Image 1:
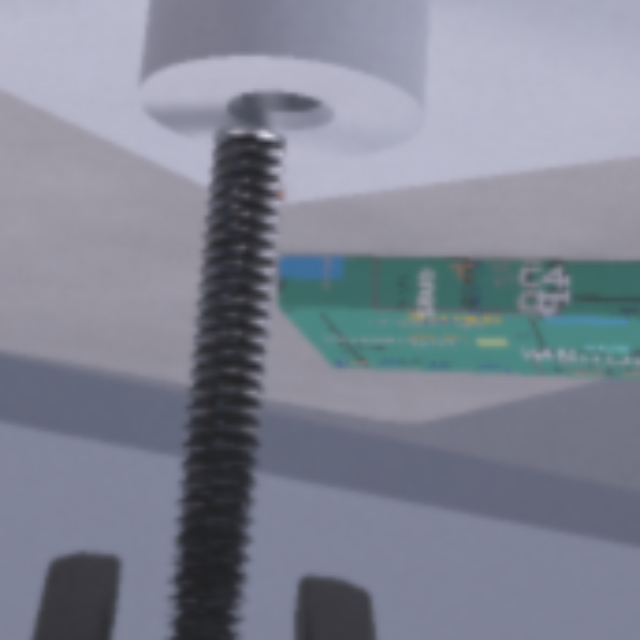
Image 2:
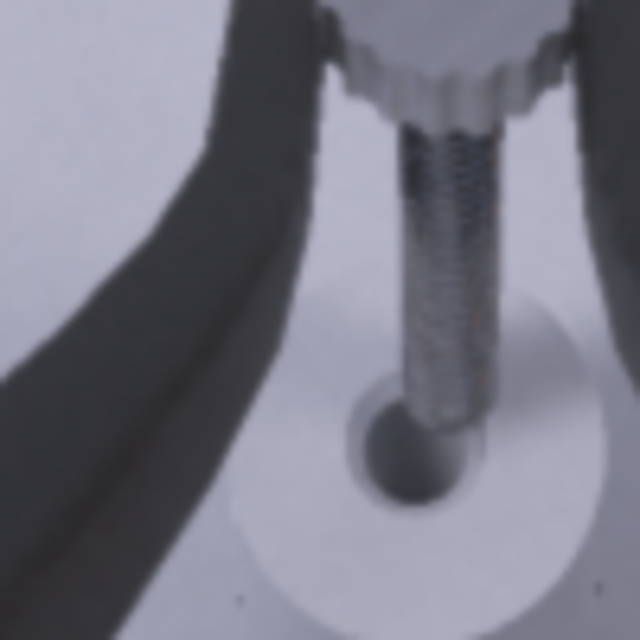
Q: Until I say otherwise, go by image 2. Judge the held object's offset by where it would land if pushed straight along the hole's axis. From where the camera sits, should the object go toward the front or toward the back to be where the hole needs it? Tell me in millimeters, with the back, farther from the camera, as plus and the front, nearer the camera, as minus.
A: -2.0 mm

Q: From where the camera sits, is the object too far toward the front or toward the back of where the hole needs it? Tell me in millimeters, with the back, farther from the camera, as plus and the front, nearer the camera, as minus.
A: +2.0 mm

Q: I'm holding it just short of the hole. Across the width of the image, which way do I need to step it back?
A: To the left.

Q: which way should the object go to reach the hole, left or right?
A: left
